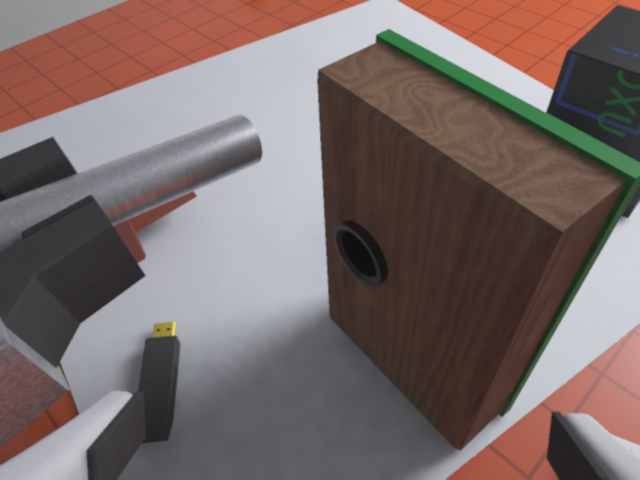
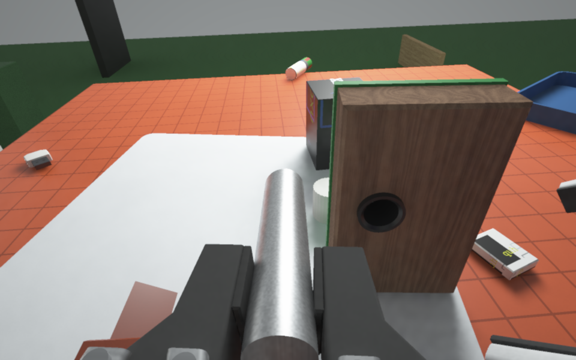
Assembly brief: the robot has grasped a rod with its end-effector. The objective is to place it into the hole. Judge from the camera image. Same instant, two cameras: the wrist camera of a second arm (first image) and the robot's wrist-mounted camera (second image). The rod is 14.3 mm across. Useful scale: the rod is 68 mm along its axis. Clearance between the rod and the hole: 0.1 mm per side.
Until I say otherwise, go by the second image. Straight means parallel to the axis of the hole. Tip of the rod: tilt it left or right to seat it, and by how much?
Right by 3°
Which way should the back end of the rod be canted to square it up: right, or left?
It should be canted left.
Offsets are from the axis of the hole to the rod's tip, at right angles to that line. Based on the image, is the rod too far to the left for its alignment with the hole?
Yes
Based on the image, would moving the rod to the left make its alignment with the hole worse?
Yes
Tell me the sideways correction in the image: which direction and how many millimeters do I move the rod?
Right, 36.0 mm
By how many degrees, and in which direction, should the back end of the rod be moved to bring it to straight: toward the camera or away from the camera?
7°, away from the camera
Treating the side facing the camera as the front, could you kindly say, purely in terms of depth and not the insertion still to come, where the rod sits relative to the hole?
In front of it
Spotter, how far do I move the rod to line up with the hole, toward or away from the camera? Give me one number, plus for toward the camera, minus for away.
-25.6 mm
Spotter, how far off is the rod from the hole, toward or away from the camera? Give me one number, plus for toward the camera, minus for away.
+25.6 mm
